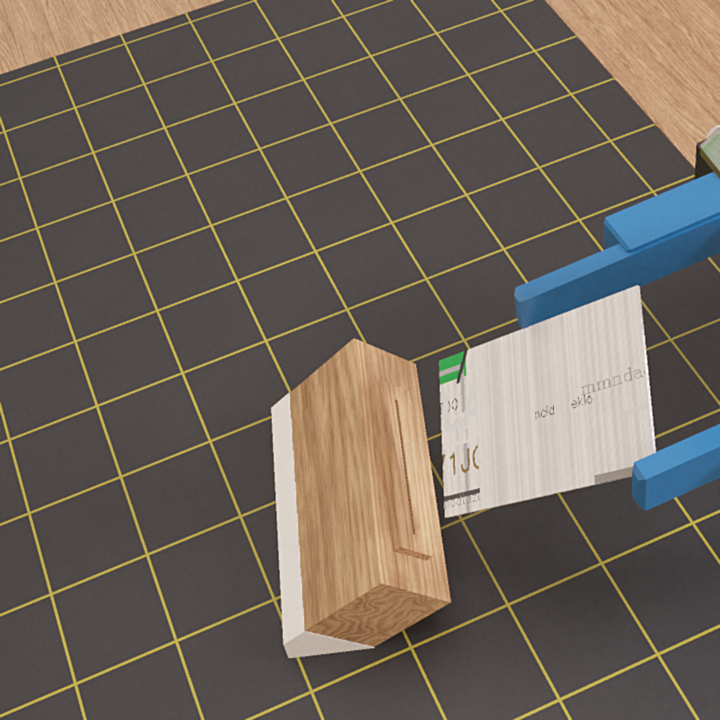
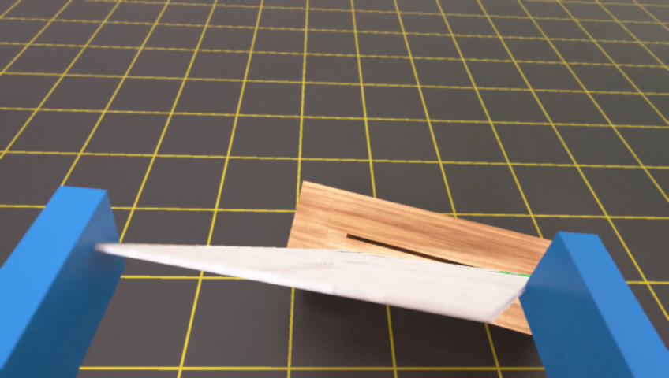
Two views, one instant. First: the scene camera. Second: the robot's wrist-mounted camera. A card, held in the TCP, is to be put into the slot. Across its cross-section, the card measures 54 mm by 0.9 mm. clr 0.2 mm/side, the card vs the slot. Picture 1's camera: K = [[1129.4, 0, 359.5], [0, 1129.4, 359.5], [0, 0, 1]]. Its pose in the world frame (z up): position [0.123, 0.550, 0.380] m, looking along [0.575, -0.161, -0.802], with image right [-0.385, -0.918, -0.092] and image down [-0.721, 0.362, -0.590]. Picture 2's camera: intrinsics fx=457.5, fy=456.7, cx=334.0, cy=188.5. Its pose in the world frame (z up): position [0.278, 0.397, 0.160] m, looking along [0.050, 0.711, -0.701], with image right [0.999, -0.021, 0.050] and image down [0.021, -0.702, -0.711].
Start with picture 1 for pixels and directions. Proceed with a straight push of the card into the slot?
Not yet. Tilt the card's rear end 13° toward the top of the picture and 12° away from the viewer, pivoting on its tip. Twist it 8° clockwise, as seen from its rear end. Then push it straight in.
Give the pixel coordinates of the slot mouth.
(405, 464)
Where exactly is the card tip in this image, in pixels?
(442, 437)
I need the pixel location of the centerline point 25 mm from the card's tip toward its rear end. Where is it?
(494, 421)
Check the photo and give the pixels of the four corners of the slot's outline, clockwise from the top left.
(395, 401), (398, 402), (415, 531), (412, 530)
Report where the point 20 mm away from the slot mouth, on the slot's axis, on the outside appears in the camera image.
(443, 436)
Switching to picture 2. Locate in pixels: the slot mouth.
(428, 256)
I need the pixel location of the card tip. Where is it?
(431, 263)
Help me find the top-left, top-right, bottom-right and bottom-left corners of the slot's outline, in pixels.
(350, 234), (512, 276), (511, 280), (349, 238)
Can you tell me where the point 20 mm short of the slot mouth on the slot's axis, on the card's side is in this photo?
(431, 263)
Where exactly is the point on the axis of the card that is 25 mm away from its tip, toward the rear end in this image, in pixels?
(404, 264)
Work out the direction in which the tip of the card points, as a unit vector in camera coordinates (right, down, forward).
[0.44, 0.13, 0.89]
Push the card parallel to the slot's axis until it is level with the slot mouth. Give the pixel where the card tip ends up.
(428, 256)
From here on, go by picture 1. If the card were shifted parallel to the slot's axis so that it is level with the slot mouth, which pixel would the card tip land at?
(405, 464)
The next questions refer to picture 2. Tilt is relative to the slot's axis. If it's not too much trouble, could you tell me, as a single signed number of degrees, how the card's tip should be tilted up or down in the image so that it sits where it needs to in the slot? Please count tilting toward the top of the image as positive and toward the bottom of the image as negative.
+5°
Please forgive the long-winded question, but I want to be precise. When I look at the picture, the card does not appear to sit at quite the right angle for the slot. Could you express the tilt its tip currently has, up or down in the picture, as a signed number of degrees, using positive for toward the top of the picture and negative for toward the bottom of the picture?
-5°
